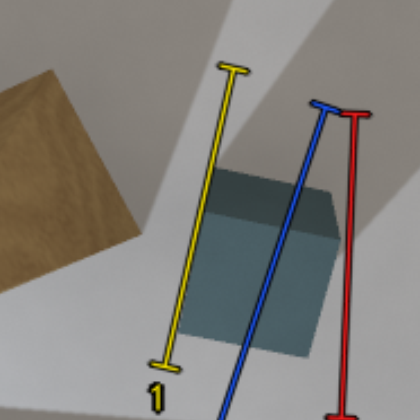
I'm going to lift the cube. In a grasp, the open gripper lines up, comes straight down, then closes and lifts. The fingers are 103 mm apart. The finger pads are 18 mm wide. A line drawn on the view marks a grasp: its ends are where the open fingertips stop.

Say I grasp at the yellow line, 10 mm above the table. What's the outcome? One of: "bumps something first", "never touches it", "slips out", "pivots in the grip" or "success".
success
